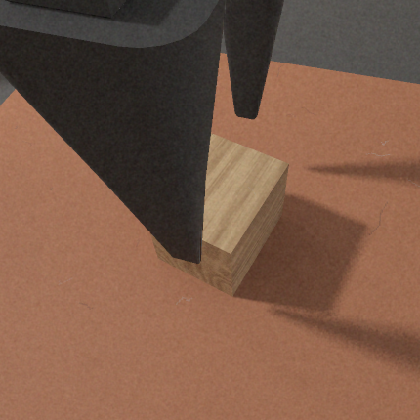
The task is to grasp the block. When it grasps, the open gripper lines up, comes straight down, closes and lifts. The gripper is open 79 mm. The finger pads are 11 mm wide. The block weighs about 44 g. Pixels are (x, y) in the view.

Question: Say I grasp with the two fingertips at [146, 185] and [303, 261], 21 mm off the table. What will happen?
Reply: It's held firmly, and lifts cleanly.
